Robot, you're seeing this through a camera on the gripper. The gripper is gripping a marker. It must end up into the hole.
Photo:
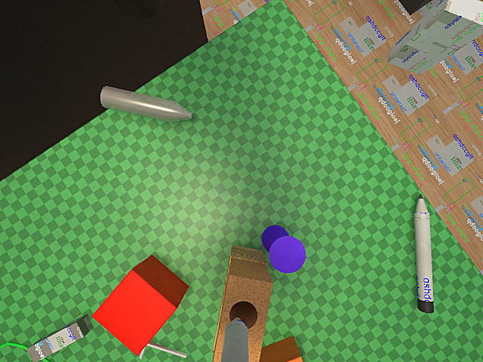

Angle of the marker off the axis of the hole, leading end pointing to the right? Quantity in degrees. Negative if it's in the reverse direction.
1
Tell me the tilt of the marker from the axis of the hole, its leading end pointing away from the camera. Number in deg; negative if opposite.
2
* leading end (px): (237, 317)
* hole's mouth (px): (243, 315)
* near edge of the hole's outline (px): (243, 301)
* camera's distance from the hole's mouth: 21.5 cm
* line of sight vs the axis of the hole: 25°
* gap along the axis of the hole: 3.1 mm
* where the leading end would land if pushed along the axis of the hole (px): (237, 315)
